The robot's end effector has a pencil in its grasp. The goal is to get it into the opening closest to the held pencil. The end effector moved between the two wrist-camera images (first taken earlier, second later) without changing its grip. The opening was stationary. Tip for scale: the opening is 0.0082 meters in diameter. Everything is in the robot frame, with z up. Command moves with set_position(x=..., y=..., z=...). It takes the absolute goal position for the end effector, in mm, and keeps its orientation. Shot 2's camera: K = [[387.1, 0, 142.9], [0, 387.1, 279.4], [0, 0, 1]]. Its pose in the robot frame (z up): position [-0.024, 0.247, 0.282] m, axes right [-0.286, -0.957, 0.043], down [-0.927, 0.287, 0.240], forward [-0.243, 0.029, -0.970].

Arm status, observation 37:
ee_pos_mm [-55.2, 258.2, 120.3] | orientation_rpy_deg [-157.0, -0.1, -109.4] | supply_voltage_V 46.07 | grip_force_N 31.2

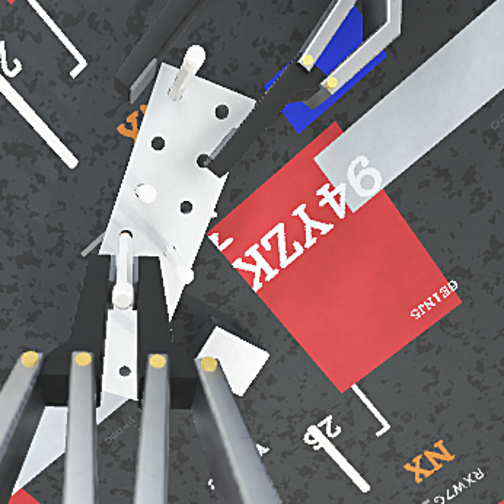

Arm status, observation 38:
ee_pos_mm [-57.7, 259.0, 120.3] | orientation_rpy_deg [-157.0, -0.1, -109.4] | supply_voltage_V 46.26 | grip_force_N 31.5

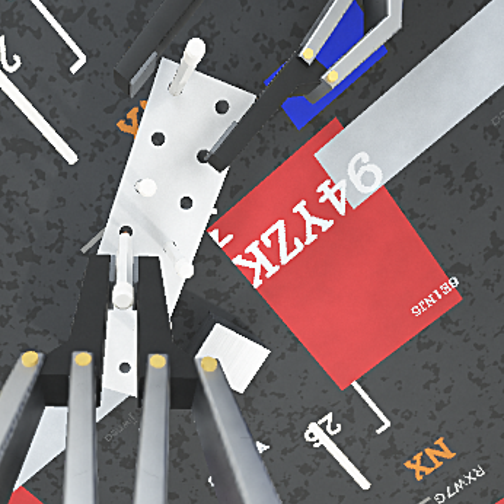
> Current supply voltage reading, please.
46.26 V
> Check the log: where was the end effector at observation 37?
[-55.2, 258.2, 120.3]
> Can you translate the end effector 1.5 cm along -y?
set_position(x=-57.7, y=244.0, z=120.3)
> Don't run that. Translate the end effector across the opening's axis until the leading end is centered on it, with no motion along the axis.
set_position(x=-58.5, y=258.9, z=120.3)
